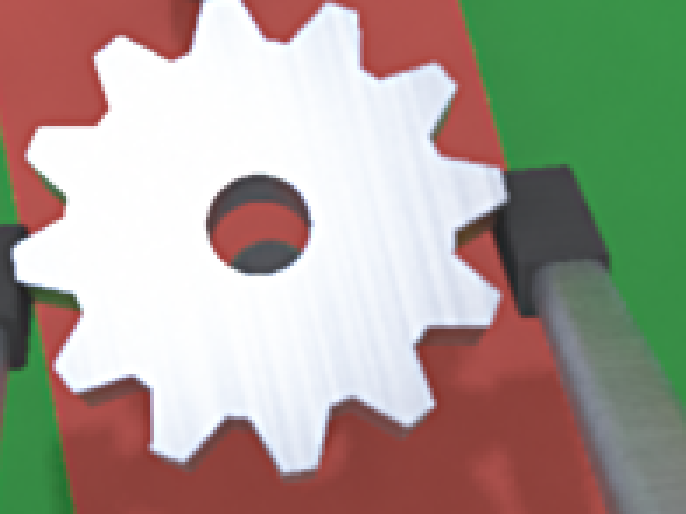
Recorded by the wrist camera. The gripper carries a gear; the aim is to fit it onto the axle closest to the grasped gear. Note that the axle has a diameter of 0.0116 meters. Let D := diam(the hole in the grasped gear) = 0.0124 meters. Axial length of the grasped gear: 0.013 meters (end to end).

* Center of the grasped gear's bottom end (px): [261, 251]
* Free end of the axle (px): [269, 281]
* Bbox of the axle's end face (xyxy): [230, 243, 308, 320]
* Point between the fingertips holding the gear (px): [258, 225]
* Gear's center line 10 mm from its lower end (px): [259, 231]
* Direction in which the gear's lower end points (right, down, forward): [0.08, 0.27, 0.96]
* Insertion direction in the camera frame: [0.14, 0.27, 0.95]

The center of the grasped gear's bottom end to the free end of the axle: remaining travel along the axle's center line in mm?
Can't tell exactly when looking along the axis: probably 0 to 19 mm. A look from the side would help.
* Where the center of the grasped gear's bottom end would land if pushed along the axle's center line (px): [270, 276]
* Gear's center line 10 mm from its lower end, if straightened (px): [254, 231]
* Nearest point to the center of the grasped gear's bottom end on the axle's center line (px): [260, 257]

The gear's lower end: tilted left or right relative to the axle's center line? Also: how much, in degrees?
Left, 3°

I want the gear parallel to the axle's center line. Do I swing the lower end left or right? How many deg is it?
Right, 3°

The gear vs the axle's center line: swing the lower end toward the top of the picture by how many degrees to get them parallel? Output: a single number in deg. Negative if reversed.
0
